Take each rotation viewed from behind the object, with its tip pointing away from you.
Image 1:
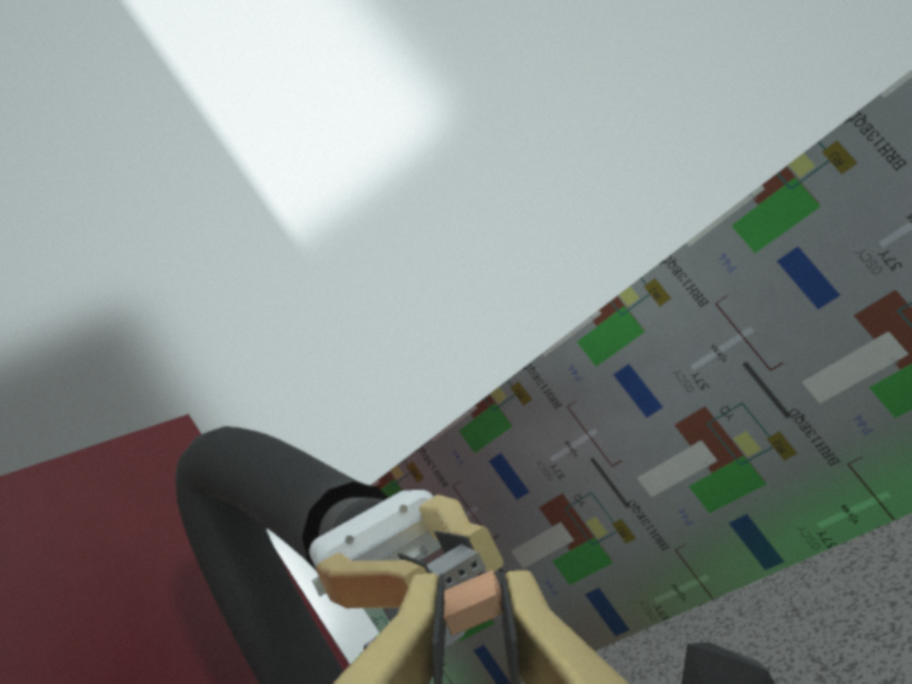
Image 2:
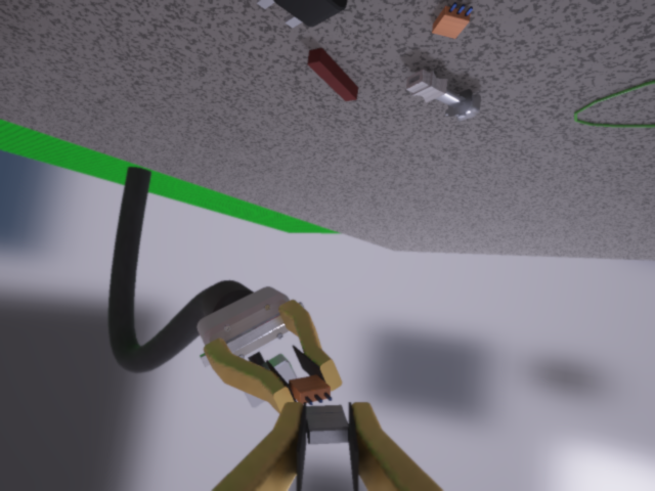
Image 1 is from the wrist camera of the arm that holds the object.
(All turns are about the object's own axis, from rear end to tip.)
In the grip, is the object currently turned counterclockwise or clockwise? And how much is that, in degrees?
21.5° counterclockwise

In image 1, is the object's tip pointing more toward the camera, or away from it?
Away

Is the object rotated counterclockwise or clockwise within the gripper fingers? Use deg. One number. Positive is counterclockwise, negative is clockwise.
+21.5
